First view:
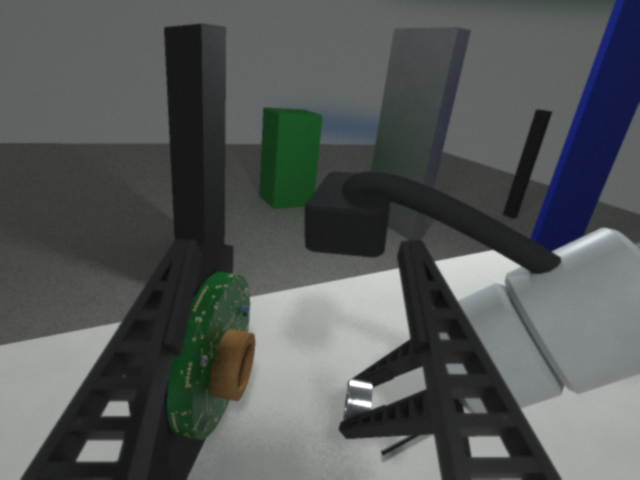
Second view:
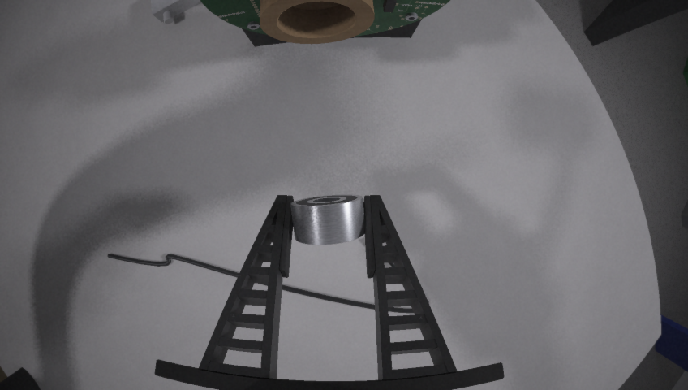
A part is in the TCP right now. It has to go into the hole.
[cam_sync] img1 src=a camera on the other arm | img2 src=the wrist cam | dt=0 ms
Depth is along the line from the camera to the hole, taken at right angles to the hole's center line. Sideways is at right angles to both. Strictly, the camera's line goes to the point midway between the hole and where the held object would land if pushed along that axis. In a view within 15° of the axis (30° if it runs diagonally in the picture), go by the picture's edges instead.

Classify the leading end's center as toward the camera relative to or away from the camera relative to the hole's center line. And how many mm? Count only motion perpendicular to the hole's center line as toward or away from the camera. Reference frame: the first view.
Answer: Away, 8.8 mm

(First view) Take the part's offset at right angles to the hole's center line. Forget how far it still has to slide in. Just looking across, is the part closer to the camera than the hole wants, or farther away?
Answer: farther away

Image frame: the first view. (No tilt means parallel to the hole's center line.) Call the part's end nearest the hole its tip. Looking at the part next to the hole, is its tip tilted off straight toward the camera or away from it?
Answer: Its tip is tilted off toward the camera.

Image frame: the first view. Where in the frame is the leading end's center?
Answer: (346, 401)

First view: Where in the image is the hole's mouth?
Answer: (245, 366)

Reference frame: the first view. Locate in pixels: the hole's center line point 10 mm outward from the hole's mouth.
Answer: (260, 369)

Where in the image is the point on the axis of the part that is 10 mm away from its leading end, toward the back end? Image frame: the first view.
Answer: (361, 404)

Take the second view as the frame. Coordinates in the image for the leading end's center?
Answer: (326, 199)

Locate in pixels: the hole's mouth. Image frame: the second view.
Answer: (317, 21)

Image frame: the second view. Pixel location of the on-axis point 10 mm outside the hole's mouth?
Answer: (318, 44)

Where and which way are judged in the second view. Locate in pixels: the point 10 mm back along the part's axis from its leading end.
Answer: (329, 224)

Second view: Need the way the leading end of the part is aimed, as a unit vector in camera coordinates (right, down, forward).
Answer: [-0.08, -0.99, -0.13]

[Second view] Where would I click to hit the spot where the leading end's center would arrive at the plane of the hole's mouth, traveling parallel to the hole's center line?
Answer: (317, 36)

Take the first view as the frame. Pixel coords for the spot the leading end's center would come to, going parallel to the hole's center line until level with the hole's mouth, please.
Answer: (244, 382)

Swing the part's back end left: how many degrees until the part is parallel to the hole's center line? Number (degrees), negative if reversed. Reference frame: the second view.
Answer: 1
